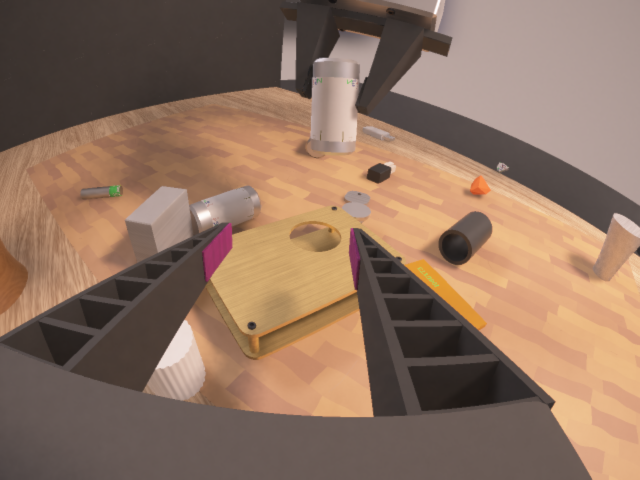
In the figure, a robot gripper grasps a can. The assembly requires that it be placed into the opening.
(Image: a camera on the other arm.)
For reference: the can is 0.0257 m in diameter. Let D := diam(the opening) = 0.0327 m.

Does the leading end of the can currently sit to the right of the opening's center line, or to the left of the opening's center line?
right
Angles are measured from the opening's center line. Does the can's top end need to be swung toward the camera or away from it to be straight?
The top end needs to be swung toward the camera.
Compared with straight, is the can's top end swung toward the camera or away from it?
The top end is swung away from the camera.
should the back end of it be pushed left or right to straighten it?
right
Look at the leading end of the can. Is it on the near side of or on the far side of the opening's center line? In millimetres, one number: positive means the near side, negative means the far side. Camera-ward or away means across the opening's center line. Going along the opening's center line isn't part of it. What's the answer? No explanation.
-10.5
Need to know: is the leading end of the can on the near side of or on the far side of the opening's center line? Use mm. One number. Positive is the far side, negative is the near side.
10.5
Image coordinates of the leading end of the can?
[332, 152]
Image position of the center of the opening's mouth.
[315, 235]
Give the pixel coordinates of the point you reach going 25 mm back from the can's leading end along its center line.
[334, 108]
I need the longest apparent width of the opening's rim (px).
52
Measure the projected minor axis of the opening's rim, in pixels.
31
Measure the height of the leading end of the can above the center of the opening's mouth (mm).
52.1
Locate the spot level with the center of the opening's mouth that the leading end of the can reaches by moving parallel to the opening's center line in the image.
[324, 226]
